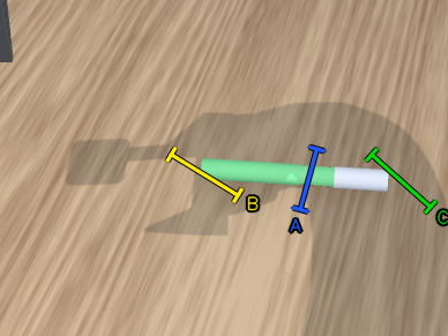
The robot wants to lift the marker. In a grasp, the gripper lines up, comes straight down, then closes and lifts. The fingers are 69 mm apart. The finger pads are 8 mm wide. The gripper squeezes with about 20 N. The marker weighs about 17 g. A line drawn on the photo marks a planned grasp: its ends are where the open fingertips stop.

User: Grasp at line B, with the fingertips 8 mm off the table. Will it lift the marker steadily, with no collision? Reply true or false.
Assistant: false
